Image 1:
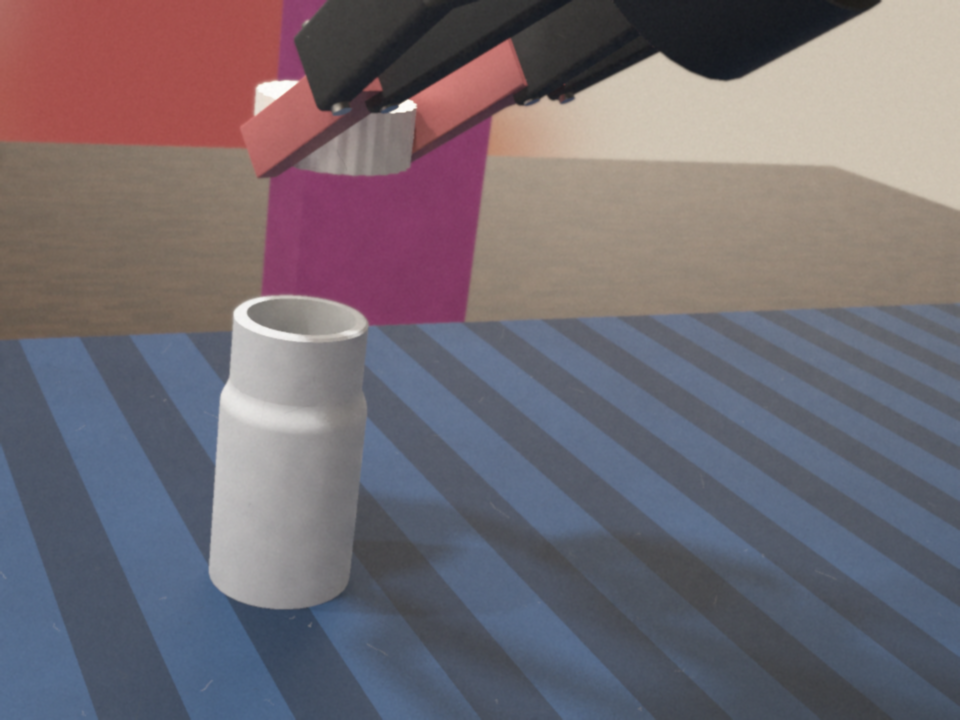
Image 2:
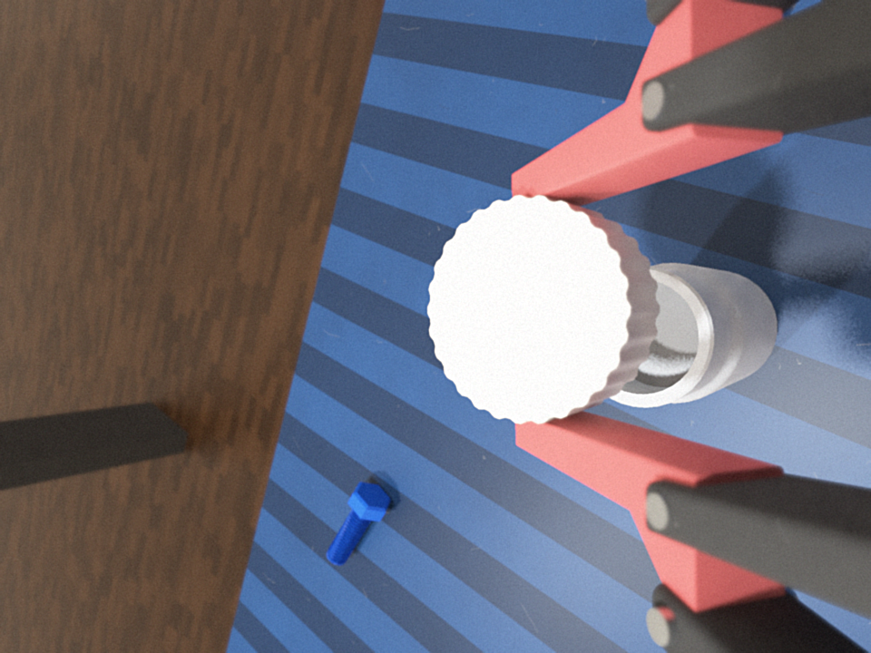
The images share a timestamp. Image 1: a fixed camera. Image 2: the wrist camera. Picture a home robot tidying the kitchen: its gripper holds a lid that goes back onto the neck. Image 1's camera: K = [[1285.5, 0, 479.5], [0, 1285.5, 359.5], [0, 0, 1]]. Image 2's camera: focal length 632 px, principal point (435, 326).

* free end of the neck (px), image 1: (302, 316)
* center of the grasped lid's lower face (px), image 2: (556, 309)
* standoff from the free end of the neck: 44.1 mm
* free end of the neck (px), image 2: (638, 336)
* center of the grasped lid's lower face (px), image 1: (331, 156)
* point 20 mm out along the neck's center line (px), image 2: (609, 340)
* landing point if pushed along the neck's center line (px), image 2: (630, 308)

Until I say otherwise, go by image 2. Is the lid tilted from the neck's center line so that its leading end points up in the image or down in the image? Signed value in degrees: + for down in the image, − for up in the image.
0.0

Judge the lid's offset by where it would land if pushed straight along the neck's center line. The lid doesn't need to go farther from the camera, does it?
No, it doesn't.
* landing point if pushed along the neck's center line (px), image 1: (317, 310)
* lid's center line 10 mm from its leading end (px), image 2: (533, 309)
